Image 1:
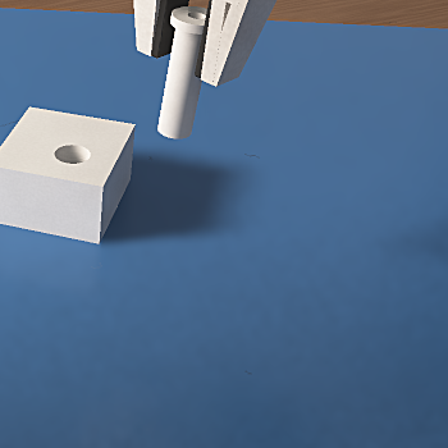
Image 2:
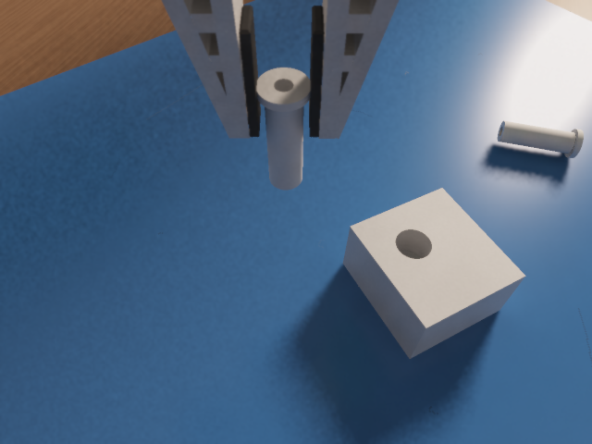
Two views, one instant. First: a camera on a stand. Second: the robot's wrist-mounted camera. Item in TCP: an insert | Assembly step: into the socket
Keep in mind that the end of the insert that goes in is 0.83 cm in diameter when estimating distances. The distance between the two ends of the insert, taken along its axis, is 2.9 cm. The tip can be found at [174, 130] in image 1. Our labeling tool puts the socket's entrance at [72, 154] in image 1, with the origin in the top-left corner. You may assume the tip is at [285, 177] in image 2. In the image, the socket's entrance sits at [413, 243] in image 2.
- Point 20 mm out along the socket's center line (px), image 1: [74, 90]
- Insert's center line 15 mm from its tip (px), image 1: [185, 72]
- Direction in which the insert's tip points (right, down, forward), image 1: [-0.06, 0.76, 0.65]
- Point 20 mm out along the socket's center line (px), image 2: [431, 197]
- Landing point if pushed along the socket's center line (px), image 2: [284, 234]
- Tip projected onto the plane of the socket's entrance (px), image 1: [164, 211]
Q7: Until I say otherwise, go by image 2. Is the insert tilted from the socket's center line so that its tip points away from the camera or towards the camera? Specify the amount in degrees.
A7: 4° away
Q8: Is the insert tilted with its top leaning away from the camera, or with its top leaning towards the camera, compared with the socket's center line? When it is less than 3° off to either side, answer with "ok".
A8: Towards
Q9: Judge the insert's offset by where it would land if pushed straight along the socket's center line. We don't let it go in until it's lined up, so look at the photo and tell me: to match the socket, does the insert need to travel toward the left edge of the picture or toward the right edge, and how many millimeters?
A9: Toward the right edge, 36.5 mm
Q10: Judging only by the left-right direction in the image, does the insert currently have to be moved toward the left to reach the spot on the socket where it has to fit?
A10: No
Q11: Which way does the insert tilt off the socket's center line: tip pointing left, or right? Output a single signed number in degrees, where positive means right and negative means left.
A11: 1
